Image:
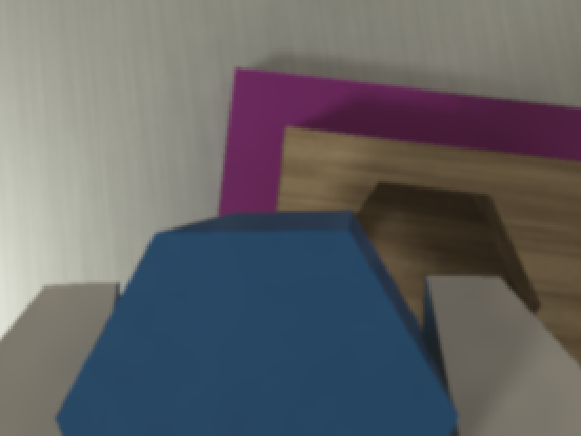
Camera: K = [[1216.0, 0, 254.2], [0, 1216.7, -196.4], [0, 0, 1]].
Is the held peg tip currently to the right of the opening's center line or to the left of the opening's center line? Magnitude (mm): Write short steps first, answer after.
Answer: Tip at (295,320), opening at (427,290)
Gap along the axis ≈ 20.6 mm
Pushed straight in, it lands at (291,292)
Its miss has a component of 136.0 px left
Scale that way ≈ 11.43 px/mm
Offset = 136.0 / 11.43 = 11.9 mm
So: 11.9 mm left

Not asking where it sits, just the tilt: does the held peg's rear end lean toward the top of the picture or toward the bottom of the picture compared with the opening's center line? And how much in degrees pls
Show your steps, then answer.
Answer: Tip at (295,320)
30 mm back along its center line: (266,389)
If it were straight, that would be at (308,395)
The difference has a component of 5.7 px toward the top of the picture
At about 22.94 px/mm, that's 5.7 / 22.94 = 0.2 mm
Its rear end leans asin(0.2 / 30) = 0° that way
So: 0°

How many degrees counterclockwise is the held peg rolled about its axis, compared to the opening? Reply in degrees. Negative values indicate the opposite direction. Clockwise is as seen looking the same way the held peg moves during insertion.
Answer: 8

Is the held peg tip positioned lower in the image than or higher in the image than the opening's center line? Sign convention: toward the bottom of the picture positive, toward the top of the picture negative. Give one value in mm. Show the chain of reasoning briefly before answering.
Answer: Tip at (295,320), opening at (427,290)
Gap along the axis ≈ 20.6 mm
Pushed straight in, it lands at (291,292)
Its miss has a component of 1.8 px toward the bottom of the picture
Scale that way ≈ 12.26 px/mm
Offset = 1.8 / 12.26 = 0.1 mm
So: 0.1

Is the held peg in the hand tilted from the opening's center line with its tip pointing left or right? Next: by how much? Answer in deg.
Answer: 4° right

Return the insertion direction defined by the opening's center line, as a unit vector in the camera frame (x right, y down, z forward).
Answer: [0.01, 0.29, 0.96]

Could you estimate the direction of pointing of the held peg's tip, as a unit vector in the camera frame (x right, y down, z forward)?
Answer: [0.08, 0.29, 0.95]

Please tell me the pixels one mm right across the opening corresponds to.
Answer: 11.4
